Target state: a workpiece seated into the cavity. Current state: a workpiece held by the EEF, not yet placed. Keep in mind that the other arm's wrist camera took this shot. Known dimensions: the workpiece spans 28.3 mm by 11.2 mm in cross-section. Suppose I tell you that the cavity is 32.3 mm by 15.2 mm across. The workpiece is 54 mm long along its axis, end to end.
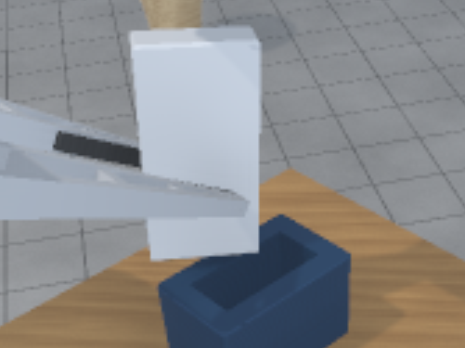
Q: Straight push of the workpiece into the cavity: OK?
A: No. Swing the workpiece's rear end 4 degrees left and 5 degrees towards the camera, pivoting on its tip. Twist it 32 degrees counterclockwise, as seen from its rear end. Shift the workpiece 13.2 mm right and 8.0 mm towards the camera. Then guide it straight in.
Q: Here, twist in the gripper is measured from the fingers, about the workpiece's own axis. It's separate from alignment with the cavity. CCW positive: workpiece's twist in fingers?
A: -32°
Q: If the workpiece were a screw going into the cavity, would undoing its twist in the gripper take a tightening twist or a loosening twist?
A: It would take a loosening twist of 32 degrees.
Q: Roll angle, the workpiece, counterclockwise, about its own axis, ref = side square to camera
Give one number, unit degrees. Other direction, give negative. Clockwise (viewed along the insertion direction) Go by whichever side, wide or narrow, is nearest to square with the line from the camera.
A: 6
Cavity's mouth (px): (254, 269)
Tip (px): (202, 247)
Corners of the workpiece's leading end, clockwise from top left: (151, 242), (249, 234), (255, 252), (153, 261)
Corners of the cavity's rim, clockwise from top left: (189, 284), (280, 231), (318, 254), (227, 311)
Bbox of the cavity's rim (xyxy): [189, 231, 318, 311]
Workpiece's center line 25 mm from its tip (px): (199, 159)
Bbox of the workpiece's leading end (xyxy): [151, 234, 255, 261]
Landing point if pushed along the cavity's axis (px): (203, 256)
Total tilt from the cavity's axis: 7 degrees
